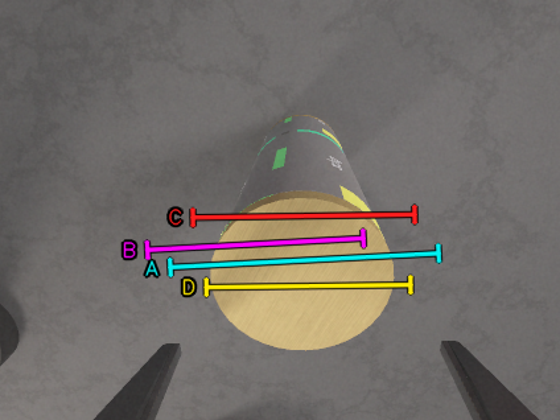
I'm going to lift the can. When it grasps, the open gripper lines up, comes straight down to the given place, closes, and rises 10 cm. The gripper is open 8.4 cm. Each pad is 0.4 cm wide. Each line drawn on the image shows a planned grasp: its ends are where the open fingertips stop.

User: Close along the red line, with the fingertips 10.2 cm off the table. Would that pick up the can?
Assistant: Yes
